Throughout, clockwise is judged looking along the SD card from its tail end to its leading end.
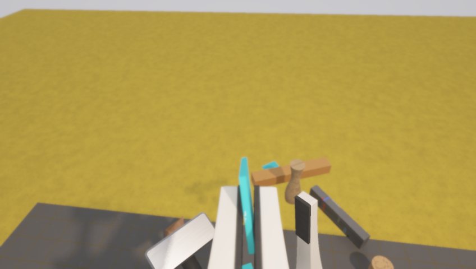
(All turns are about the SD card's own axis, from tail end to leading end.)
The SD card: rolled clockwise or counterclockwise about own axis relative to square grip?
Counterclockwise

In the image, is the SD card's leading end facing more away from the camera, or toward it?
Away
